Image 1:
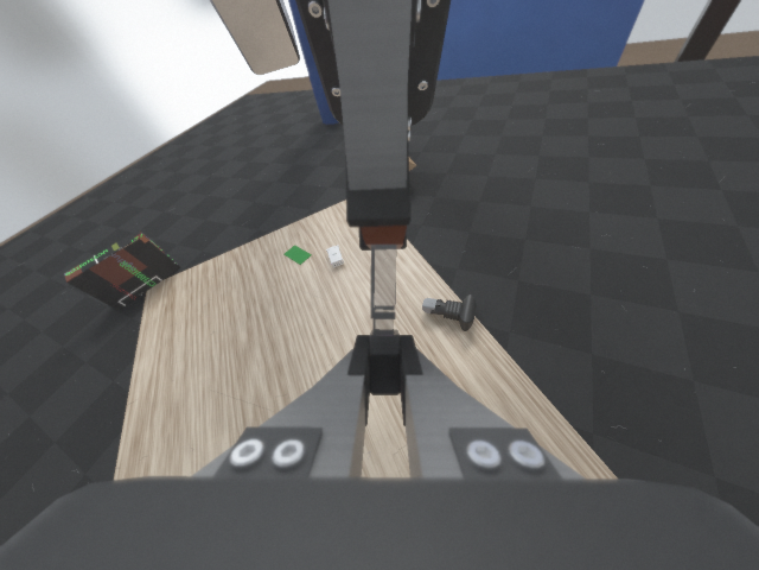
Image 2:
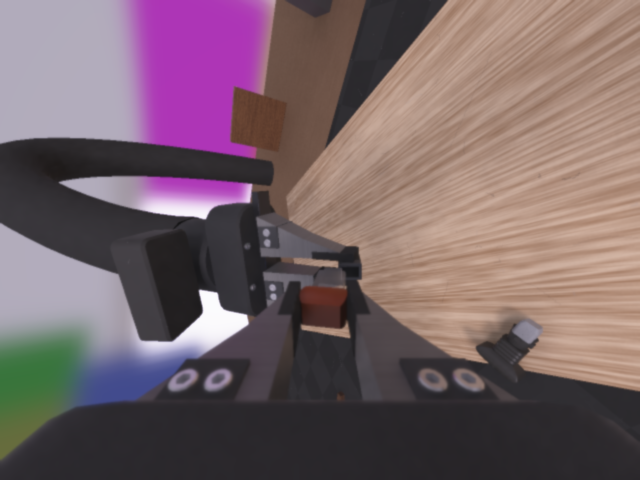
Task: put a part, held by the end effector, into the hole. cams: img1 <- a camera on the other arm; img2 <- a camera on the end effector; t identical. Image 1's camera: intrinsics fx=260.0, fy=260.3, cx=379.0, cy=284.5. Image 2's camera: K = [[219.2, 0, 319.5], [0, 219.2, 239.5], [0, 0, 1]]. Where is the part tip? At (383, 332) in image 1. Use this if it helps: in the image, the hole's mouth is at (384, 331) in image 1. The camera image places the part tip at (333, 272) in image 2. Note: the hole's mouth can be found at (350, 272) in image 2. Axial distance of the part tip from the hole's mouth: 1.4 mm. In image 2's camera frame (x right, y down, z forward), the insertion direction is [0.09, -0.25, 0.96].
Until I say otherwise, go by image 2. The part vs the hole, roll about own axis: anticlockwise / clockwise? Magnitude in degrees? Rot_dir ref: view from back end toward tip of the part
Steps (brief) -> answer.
Across its tip, its midline runs from (325, 272) to (341, 273)
Matched to the hole, that would run from (325, 272) to (341, 272)
So it's rolled about 2° clockwise
=> 2° clockwise
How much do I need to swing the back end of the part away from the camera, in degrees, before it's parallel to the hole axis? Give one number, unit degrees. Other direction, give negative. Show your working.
Tip at (333, 272)
50 mm back along its center line: (320, 315)
If it were straight, that would be at (329, 314)
The difference has a component of 1.9 px further from the camera
At about 1.88 px/mm, that's 1.9 / 1.88 = 1.0 mm
Its back end leans asin(1.0 / 50) = 1° that way, so its tip points nearer to the camera
=> -1
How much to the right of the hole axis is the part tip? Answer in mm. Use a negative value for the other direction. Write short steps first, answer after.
Tip at (333, 272), hole at (350, 272)
Gap along the axis ≈ 1.4 mm
Pushed straight in, it lands at (333, 271)
Its miss has a component of 16.5 px to the left
Scale that way ≈ 1.45 px/mm
Offset = 16.5 / 1.45 = 11.4 mm
=> -11.4
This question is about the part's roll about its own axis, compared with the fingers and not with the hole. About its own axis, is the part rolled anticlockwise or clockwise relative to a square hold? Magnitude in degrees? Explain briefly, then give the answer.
Across its tip, its midline runs from (325, 272) to (341, 273)
Square in the fingers, that would run from (325, 272) to (341, 273)
So it's rolled about 0°
=> 0°
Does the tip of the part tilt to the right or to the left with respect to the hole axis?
Right
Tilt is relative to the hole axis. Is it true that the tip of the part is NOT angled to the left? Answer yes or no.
yes
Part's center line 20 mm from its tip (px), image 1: (384, 280)
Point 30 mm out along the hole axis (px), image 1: (384, 262)
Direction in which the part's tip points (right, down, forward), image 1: [-0.01, 1.00, 0.05]
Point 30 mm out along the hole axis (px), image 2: (352, 293)
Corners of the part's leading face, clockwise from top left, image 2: (325, 267), (341, 268), (341, 278), (325, 277)
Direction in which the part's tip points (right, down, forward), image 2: [0.18, -0.27, 0.95]
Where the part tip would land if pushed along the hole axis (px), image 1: (383, 336)
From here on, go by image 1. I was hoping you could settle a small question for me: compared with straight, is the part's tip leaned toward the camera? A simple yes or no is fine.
No
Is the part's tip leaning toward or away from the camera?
It's leaning away from the camera.
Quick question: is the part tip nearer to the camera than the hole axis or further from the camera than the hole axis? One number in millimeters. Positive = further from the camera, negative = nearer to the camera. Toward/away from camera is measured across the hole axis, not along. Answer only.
-11.4
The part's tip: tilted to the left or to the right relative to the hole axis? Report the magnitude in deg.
1° left
